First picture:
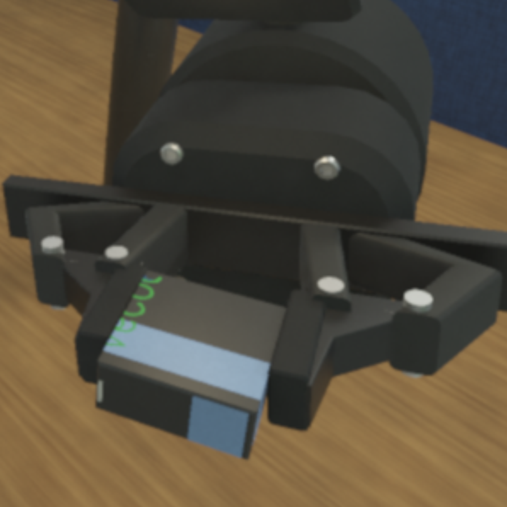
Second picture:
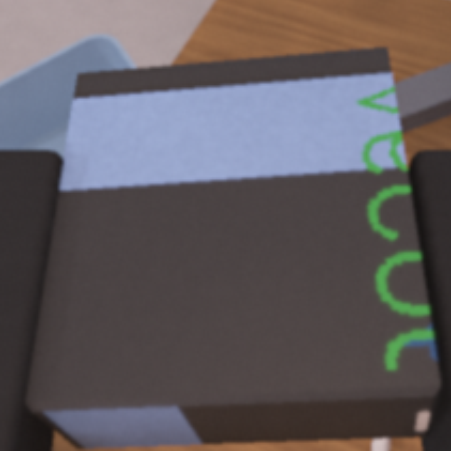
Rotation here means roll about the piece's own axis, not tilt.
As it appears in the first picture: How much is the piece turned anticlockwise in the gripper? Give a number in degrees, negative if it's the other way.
-7.6
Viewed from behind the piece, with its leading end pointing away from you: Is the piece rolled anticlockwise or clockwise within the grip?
Anticlockwise
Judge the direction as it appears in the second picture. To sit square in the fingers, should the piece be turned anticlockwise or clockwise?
Clockwise
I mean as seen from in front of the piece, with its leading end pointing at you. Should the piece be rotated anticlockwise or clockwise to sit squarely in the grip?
Anticlockwise
